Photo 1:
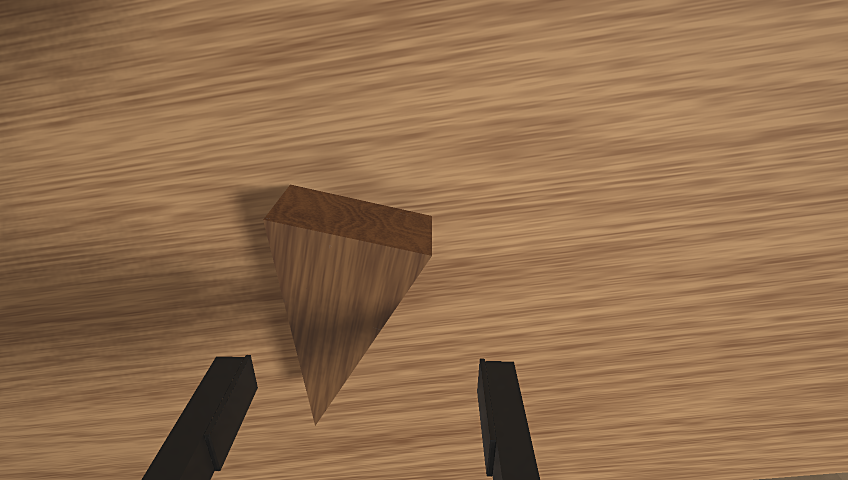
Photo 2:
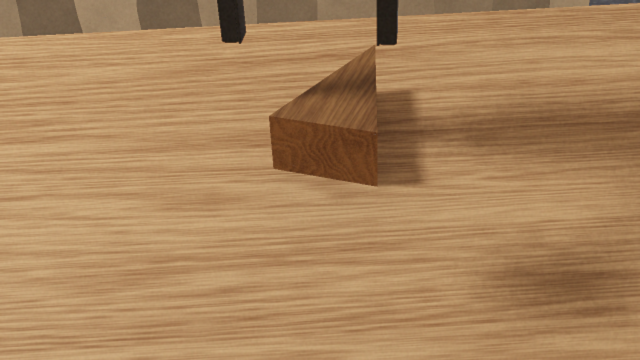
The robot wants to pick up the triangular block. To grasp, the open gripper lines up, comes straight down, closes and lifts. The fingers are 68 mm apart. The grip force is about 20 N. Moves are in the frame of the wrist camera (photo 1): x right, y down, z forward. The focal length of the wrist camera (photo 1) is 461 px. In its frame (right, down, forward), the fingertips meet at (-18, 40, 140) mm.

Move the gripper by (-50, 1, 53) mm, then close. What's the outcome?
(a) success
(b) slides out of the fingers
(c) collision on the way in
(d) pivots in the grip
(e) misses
c

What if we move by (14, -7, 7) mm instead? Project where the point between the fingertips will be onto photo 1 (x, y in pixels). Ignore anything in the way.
(411, 344)

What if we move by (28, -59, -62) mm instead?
(485, 131)
